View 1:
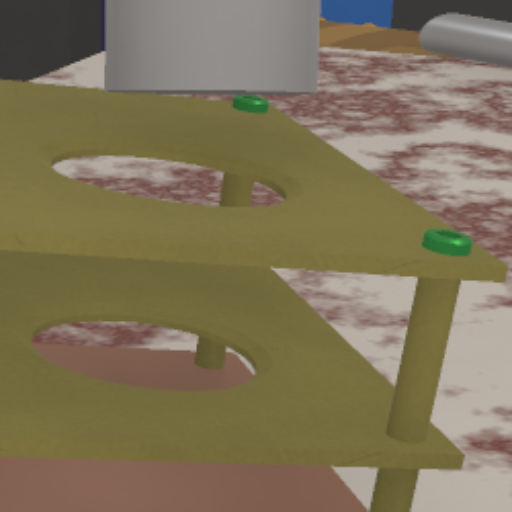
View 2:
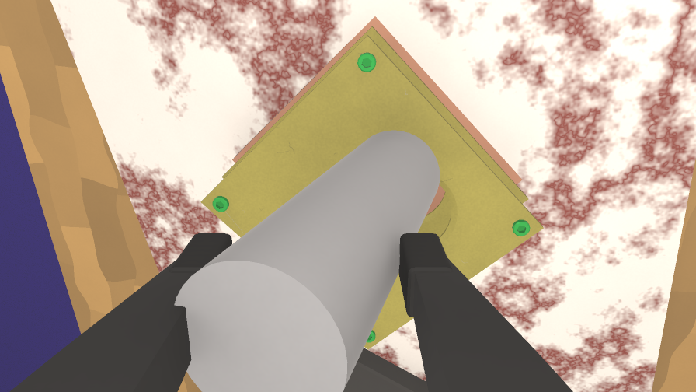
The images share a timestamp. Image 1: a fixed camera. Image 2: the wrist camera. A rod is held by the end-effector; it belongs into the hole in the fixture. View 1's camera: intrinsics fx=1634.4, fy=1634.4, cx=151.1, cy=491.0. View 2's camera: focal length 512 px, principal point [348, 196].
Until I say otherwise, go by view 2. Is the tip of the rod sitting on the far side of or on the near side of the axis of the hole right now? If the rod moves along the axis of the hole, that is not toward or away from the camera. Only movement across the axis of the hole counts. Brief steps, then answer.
View 2: leading end at [394, 174], hole at [407, 214]
View 1: leading end at [210, 92], hole at [170, 170]
Let g be the gap along the axis, d the offset away from view 2's camera, and s the offset to the right in view 2
s ≈ -4.3 mm
In view 2 it looks -12.8 mm out along the axis: 0.45 g + 0.89 d + 0.02 s = -12.8
In view 1 it looks 11.1 mm out along the axis: 0.98 g - 0.19 d - 0.09 s = 11.1
Solving: g = 7.4 mm, d = -18.0 mm
Final answer: Near side

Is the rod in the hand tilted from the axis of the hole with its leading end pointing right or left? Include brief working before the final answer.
Leading end at [394, 174]
50 mm back along its center line: [349, 231]
If it were straight, that would be at [391, 255]
The difference has a component of 41.9 px left
At about 4.24 px/mm, that's 41.9 / 4.24 = 9.9 mm
Its rear end leans asin(9.9 / 50) = 11° that way, so its leading end points right
Final answer: Right

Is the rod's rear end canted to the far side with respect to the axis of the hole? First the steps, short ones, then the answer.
Leading end at [394, 174]
50 mm back along its center line: [349, 231]
If it were straight, that would be at [391, 255]
The difference has a component of 20.1 px to the near side
At about 3.7 px/mm, that's 20.1 / 3.7 = 5.4 mm
Its rear end leans asin(5.4 / 50) = 6° that way, so its leading end points to the far side
Final answer: No
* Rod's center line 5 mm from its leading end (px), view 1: [211, 54]
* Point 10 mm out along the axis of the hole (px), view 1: [181, 91]
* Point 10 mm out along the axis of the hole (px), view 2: [407, 227]
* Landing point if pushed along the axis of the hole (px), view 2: [395, 166]
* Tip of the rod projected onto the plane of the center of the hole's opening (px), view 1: [202, 146]
